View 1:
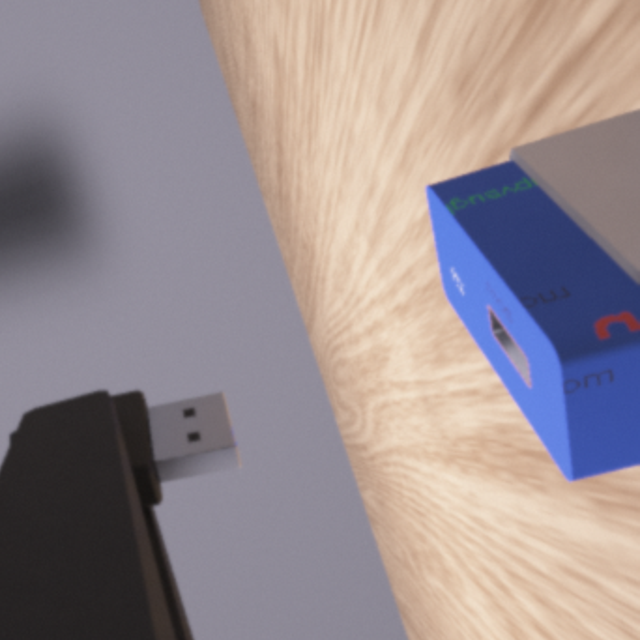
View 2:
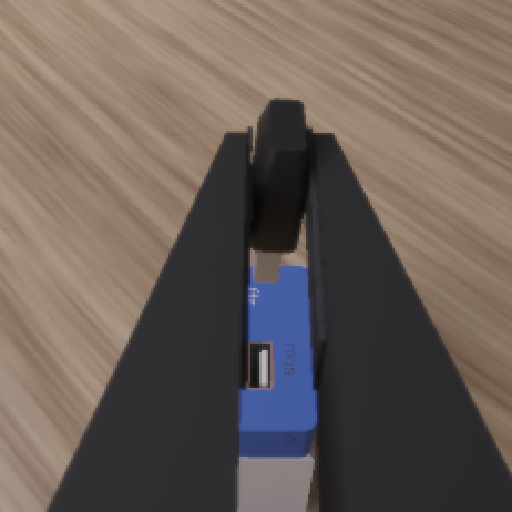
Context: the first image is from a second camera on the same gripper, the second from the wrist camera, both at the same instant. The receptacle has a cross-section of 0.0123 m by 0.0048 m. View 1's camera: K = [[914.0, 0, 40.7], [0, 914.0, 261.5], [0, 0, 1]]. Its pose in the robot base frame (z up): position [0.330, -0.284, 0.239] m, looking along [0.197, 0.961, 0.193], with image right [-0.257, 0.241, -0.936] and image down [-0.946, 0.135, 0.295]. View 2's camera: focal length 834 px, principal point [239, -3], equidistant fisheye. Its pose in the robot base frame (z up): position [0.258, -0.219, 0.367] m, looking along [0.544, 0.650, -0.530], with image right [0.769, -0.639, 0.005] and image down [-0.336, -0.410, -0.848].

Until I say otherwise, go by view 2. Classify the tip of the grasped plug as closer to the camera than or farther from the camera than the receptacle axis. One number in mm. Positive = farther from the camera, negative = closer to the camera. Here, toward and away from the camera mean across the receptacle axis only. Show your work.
View 2: tip at [264, 258], receptacle at [260, 365]
View 1: tip at [232, 428], receptacle at [508, 345]
Let g be the gap along the axis, d the offset away from view 2's camera, and s the offset to the right in view 2
s ≈ 0.1 mm
In view 2 it looks 20.1 mm out along the axis: 0.54 g + 0.84 d = 20.1
In view 1 it looks 38.7 mm out along the axis: 0.97 g + 0.17 d - 0.16 s = 38.7
Solving: g = 40.3 mm, d = -1.9 mm
Final answer: -1.9
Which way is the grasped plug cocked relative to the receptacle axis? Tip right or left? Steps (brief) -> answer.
Tip at [264, 258]
30 mm back along its center line: [284, 140]
If it were straight, that would be at [269, 139]
The difference has a component of 15.5 px right
At about 6.16 px/mm, that's 15.5 / 6.16 = 2.5 mm
Its back end leans asin(2.5 / 30) = 5° that way, so its tip points left
Final answer: Left
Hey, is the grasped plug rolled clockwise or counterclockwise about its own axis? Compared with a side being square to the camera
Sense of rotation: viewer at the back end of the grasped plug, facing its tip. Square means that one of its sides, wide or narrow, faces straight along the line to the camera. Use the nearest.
Counterclockwise
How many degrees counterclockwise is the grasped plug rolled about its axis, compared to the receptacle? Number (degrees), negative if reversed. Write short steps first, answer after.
Across its tip, its midline runs from [252, 257] to [276, 259]
Matched to the receptacle, that would run from [252, 257] to [276, 259]
So it's rolled about 0°
Final answer: 0
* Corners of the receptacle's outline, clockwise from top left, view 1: [489, 307], [526, 359], [530, 385], [492, 332]
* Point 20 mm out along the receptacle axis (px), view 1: [365, 383]
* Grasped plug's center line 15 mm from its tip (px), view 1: [133, 448]
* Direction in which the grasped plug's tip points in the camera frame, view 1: [0.96, -0.23, -0.15]
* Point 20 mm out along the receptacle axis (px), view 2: [262, 313]
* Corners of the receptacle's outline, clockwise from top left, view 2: [249, 342], [270, 343], [270, 388], [248, 388]
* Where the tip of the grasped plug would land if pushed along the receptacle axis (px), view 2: [259, 372]
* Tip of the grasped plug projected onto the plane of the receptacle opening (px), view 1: [514, 353]
